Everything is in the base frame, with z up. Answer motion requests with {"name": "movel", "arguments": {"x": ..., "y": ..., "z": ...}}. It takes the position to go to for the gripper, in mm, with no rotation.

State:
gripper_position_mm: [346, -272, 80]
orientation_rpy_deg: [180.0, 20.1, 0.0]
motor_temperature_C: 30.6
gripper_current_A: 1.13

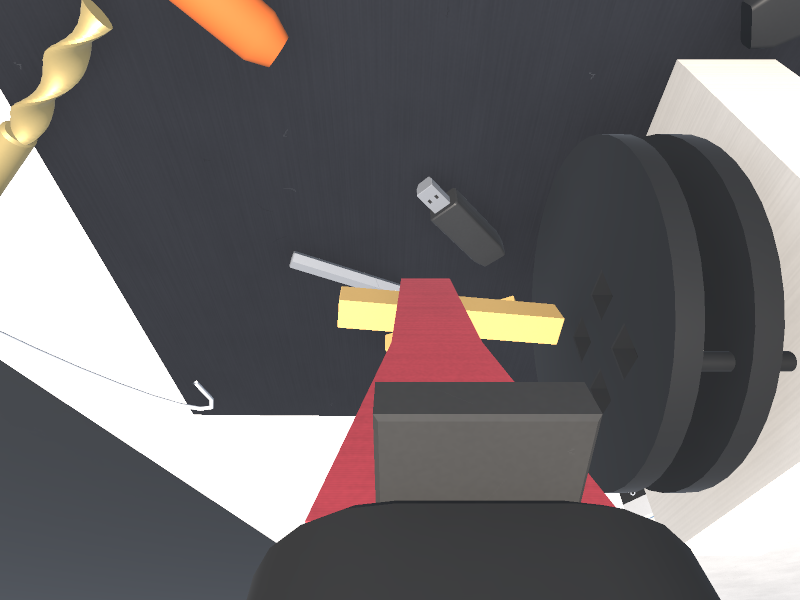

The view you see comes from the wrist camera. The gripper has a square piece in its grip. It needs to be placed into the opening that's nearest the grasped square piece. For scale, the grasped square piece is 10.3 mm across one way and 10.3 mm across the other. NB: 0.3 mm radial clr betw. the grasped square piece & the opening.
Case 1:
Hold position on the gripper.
{"name": "movel", "arguments": {"x": 346, "y": -272, "z": 80}}
